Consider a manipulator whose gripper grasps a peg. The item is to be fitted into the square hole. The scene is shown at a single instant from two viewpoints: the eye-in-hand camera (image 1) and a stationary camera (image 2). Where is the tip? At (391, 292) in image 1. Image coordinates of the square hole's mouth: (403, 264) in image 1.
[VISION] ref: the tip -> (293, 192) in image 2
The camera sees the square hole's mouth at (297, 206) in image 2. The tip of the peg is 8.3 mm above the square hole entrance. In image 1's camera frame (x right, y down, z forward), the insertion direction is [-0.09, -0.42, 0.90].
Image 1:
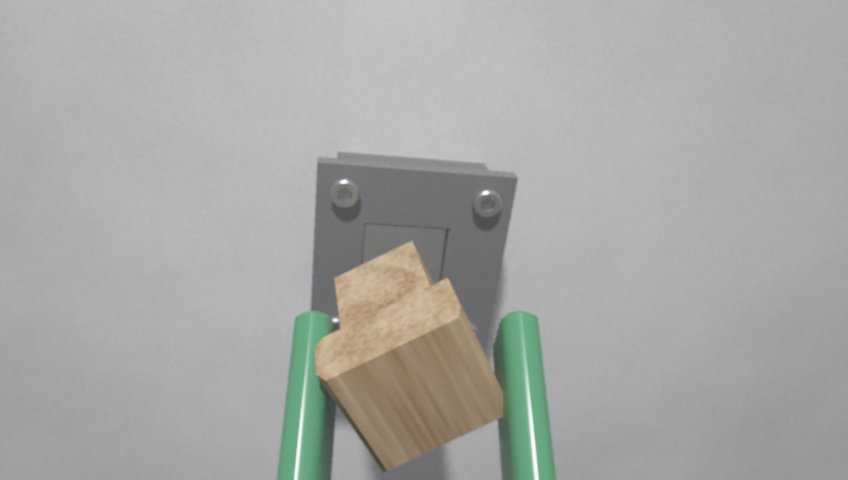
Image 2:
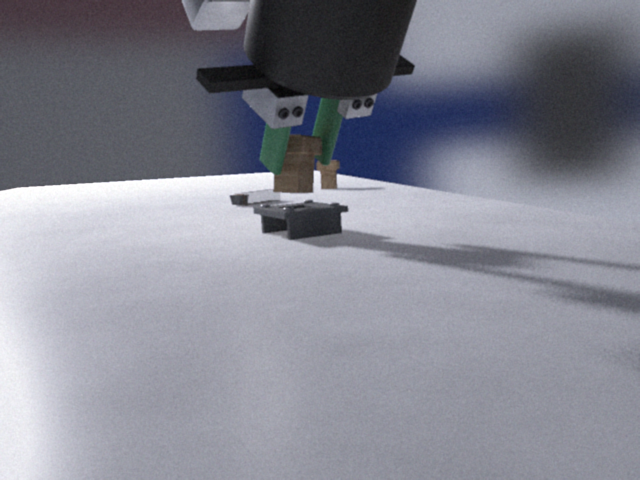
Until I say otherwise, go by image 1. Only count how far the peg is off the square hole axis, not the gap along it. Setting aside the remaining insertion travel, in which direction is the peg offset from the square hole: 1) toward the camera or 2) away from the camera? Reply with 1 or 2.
2

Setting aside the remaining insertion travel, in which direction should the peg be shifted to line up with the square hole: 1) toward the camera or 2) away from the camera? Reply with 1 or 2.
1

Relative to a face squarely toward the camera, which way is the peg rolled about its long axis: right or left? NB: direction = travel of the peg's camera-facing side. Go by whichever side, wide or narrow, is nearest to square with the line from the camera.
left

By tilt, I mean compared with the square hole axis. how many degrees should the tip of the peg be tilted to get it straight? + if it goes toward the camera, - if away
-2°

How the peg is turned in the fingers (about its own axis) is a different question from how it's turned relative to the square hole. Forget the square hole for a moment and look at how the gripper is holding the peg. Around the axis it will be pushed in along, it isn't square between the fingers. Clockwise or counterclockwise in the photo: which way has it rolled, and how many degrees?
counterclockwise, 24 degrees

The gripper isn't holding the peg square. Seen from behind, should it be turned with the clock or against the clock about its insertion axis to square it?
It should be turned with the clock.

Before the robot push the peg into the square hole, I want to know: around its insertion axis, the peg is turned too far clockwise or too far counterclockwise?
Too far counterclockwise

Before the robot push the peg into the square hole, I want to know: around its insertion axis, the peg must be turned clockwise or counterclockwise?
Clockwise
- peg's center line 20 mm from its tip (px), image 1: (408, 353)
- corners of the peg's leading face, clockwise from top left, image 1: (334, 278), (412, 240), (444, 305), (371, 339)
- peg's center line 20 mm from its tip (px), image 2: (294, 156)
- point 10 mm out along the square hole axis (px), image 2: (296, 189)
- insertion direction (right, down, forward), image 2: [0.05, 0.99, 0.15]
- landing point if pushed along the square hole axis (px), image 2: (294, 207)
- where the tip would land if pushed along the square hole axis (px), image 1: (389, 272)
